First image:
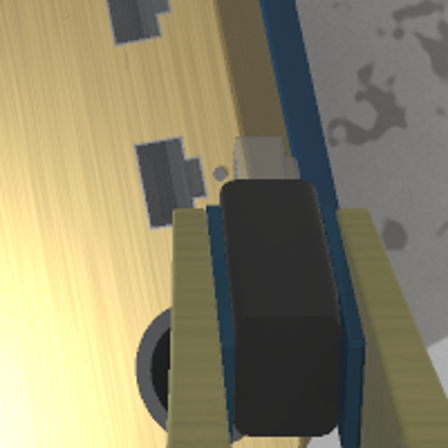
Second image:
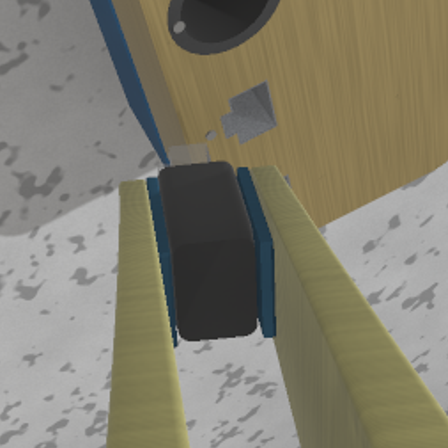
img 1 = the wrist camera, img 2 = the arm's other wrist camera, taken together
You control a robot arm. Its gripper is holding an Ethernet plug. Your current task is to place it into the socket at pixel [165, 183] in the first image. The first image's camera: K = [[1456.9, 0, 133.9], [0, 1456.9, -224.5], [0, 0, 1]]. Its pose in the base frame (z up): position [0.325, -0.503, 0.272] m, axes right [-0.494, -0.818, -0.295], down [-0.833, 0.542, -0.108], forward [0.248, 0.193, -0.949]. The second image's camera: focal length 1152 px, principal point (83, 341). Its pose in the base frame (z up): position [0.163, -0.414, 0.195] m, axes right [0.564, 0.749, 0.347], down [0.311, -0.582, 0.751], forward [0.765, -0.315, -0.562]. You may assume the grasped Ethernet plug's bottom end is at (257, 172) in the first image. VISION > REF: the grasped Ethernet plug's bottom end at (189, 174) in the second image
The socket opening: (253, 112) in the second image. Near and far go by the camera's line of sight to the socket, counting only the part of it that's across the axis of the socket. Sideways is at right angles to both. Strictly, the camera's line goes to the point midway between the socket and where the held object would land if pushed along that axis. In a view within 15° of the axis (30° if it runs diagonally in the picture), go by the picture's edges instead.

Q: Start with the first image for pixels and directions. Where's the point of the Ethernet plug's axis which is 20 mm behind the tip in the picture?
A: (269, 257)
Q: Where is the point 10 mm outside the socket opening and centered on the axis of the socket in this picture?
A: (146, 194)
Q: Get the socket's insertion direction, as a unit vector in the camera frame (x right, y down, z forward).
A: [0.30, 0.11, 0.95]
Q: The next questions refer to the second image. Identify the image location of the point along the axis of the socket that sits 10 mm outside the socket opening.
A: (277, 149)
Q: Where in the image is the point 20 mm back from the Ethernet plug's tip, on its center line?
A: (200, 223)
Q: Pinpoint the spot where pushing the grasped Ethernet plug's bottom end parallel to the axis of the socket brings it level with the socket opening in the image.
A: (175, 152)
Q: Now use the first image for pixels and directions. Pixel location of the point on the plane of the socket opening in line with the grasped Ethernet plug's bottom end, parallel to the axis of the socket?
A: (266, 165)
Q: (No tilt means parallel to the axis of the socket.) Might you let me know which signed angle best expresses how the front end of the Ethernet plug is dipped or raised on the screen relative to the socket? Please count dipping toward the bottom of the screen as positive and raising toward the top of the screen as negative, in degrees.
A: -23.4°
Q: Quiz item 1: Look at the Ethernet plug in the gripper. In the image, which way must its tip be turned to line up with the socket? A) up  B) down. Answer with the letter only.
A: B
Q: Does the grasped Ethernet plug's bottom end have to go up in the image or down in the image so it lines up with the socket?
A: Down
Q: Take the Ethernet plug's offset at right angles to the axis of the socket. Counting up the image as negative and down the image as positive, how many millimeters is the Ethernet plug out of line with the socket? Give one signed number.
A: -3.1 mm
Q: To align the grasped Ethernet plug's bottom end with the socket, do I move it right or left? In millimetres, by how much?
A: 15.2 mm left
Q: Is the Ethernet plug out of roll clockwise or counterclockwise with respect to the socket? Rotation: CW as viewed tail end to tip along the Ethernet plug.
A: Clockwise
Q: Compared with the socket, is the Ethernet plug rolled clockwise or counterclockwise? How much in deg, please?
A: 15.2° clockwise
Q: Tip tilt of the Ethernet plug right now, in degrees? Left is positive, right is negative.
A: +15.7°
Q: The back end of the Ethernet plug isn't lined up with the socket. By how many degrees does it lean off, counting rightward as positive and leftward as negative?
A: +15.7°
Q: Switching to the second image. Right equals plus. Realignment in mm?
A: 15.3 mm
